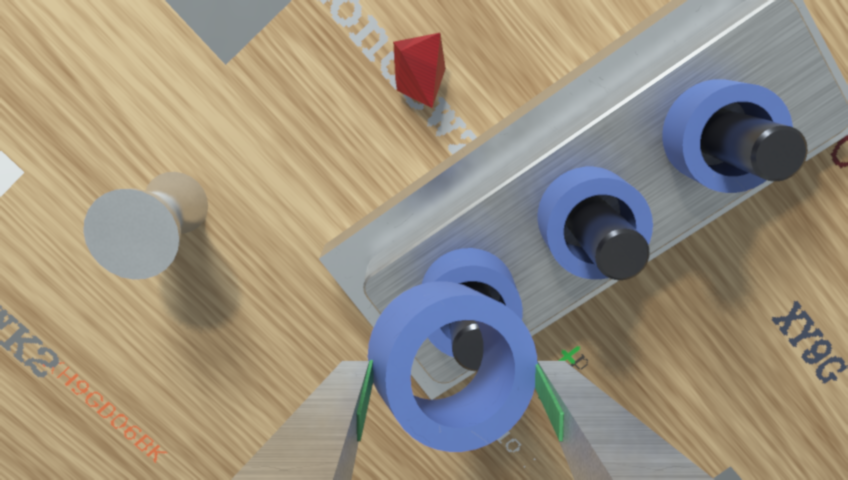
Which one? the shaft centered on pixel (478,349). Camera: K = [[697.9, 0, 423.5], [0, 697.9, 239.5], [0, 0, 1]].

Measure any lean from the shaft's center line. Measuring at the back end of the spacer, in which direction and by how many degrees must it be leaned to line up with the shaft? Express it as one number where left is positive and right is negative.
+17°
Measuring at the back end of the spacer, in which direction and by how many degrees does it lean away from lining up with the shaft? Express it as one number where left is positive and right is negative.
-17°
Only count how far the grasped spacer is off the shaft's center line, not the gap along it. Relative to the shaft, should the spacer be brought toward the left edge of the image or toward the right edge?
It should be brought toward the right edge.
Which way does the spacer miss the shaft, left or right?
left
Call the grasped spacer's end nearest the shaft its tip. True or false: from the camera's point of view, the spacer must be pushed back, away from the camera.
True
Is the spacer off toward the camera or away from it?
toward
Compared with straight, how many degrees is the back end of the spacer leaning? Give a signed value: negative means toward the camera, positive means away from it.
-9°
